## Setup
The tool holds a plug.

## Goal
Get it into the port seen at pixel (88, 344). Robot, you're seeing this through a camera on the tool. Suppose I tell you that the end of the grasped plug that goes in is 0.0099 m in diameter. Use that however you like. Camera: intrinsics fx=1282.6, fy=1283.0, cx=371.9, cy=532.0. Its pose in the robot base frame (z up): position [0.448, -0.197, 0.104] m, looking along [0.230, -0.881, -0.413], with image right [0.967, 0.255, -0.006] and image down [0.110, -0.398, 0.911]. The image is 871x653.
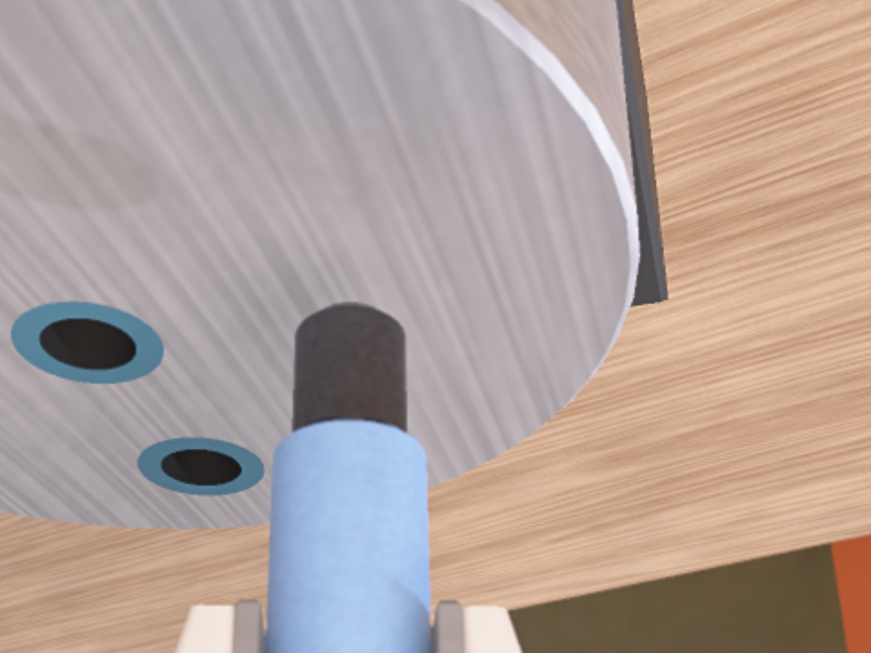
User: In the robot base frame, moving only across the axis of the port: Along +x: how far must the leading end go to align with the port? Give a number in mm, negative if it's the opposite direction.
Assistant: -22.5
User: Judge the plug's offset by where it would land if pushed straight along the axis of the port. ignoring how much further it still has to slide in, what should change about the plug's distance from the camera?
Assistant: make it farther
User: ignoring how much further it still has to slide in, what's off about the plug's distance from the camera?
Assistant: it's too close
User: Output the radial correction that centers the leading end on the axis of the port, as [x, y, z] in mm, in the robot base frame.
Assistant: [-22.5, -25.7, 0.0]
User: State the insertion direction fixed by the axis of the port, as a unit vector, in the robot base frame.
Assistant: [0.00, 0.00, -1.00]
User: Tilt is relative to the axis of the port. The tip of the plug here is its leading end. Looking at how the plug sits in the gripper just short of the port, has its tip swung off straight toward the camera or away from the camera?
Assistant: Its tip has swung 2° away from the camera.
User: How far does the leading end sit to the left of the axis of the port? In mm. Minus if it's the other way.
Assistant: -25.1
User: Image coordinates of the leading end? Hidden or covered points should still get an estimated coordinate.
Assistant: [350, 325]
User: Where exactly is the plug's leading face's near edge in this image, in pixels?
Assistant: [355, 302]
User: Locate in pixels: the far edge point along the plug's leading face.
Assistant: [345, 347]
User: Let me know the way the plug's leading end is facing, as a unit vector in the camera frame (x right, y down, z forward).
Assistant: [0.00, -0.89, 0.45]
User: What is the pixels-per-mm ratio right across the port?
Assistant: 9.6
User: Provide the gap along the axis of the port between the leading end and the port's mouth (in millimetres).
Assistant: 10.1 mm
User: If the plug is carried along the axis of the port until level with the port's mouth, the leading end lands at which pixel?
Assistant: [351, 233]
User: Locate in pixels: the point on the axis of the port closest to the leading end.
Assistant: [78, 428]
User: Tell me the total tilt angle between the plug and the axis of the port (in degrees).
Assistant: 2 deg
